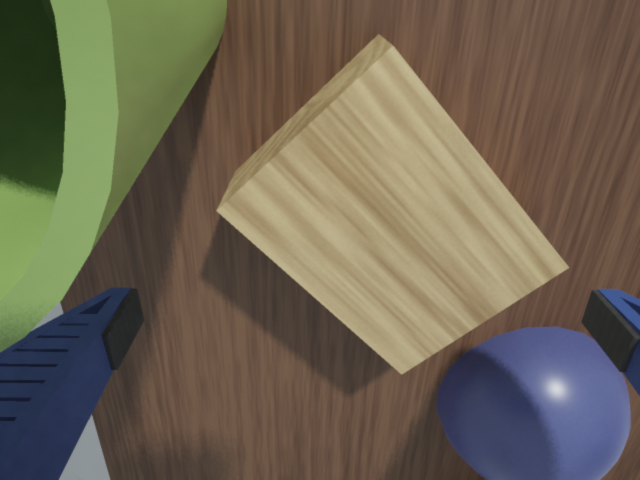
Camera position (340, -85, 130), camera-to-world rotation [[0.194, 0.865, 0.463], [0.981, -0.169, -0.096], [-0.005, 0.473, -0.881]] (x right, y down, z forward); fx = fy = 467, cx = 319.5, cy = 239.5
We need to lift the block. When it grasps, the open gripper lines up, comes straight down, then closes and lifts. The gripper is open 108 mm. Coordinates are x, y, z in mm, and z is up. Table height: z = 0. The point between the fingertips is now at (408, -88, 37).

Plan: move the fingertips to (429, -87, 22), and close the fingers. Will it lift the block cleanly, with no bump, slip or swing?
No

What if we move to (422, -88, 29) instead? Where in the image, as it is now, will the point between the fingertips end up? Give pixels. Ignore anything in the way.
(368, 328)

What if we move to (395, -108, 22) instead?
(279, 242)

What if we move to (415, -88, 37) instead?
(367, 328)

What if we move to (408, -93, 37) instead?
(345, 307)

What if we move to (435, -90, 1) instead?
(362, 307)
